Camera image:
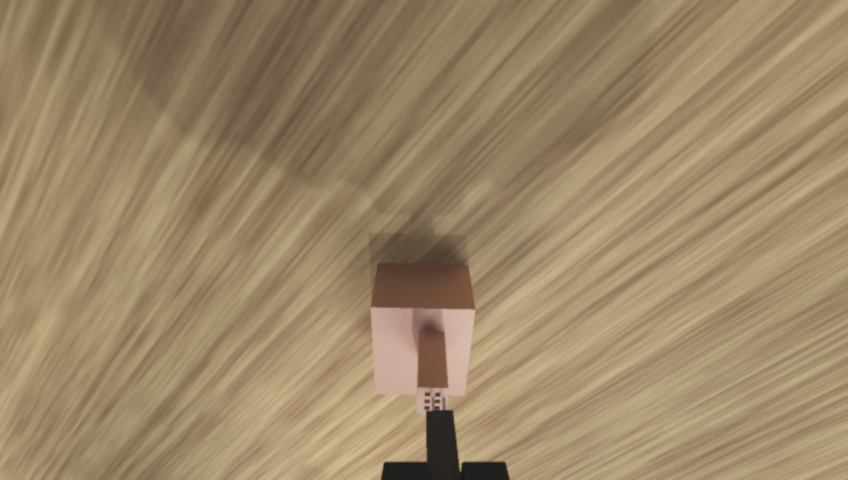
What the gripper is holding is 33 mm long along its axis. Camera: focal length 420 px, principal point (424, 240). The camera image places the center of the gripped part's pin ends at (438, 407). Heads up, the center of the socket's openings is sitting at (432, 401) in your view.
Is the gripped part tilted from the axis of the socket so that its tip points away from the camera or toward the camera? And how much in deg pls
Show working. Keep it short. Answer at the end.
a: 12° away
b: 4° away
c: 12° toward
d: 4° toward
Tip at (438, 407)
10 mm back along its center line: (440, 439)
If it were straight, that would be at (439, 446)
The difference has a component of 5.8 px toward the camera
At about 2.75 px/mm, that's 5.8 / 2.75 = 2.1 mm
Its rear end leans asin(2.1 / 10) = 12° that way, so its tip points away from the camera
So: a

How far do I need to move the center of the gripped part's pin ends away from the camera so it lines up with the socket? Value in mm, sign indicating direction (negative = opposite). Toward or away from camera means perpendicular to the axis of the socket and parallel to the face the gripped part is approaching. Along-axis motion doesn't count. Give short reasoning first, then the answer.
Tip at (438, 407), socket at (432, 401)
Gap along the axis ≈ 3.6 mm
Pushed straight in, it lands at (437, 394)
Its miss has a component of 6.6 px toward the camera
Scale that way ≈ 2.63 px/mm
Offset = 6.6 / 2.63 = 2.5 mm
So: 2.5

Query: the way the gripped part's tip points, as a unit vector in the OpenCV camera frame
[-0.02, -0.33, 0.94]

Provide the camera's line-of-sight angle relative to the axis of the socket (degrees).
52
